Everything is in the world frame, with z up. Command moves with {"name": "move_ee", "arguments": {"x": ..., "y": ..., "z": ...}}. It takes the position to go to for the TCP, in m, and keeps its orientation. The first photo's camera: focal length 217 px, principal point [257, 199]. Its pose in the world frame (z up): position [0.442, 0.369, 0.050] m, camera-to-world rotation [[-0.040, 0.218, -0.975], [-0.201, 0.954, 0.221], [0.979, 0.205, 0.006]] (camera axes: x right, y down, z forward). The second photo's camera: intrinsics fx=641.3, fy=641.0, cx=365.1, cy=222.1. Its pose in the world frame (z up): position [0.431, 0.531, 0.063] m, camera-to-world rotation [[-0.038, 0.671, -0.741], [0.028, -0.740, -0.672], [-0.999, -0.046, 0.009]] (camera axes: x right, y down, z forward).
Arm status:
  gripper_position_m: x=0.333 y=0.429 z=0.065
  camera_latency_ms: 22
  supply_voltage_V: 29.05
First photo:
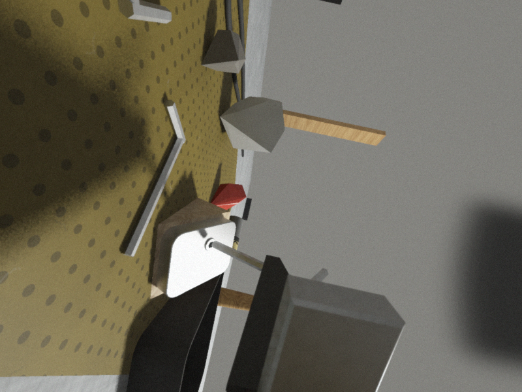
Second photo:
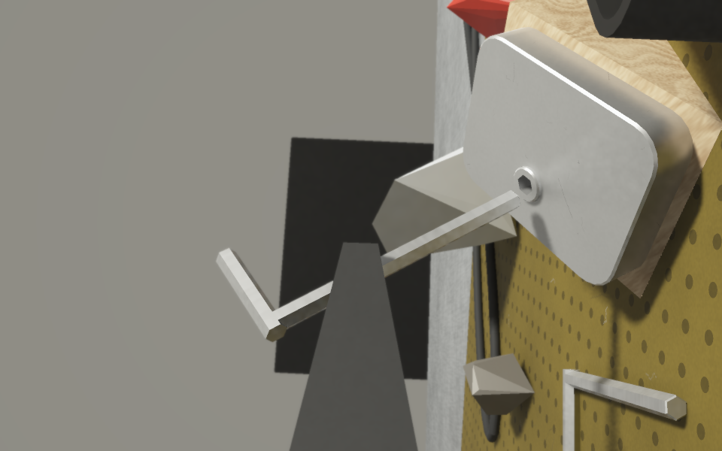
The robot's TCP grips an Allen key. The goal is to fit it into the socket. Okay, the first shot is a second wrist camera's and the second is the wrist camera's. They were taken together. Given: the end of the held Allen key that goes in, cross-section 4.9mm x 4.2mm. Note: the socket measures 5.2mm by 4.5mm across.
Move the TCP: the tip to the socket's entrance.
{"name": "move_ee", "arguments": {"x": 0.330, "y": 0.431, "z": 0.063}}
